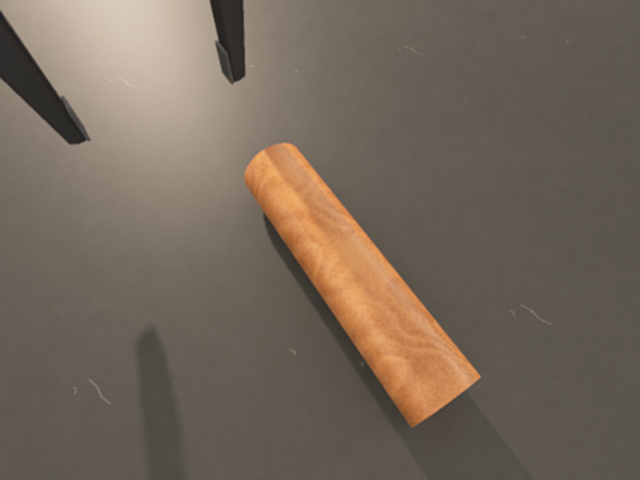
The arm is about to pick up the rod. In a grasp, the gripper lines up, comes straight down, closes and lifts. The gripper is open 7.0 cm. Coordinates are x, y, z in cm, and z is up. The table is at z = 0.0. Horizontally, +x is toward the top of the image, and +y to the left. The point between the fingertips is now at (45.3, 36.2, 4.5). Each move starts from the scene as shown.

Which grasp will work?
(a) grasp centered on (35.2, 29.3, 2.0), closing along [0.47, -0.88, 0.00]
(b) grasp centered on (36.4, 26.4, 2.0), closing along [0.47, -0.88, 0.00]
(b)
